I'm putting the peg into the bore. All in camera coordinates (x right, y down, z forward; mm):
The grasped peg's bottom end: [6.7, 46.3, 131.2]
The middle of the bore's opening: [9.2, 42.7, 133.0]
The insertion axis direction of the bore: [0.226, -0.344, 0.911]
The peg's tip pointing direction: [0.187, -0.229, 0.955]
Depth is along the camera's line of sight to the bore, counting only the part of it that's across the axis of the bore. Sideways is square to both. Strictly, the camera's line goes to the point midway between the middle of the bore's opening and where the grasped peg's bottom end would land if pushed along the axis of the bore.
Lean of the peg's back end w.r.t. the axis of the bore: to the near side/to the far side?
Near side

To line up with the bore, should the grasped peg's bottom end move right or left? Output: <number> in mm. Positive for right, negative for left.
1.2

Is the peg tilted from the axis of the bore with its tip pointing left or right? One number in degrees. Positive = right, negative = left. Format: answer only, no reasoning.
-0.9

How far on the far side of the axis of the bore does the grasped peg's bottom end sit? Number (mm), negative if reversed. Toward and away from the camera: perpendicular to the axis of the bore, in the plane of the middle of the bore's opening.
3.0
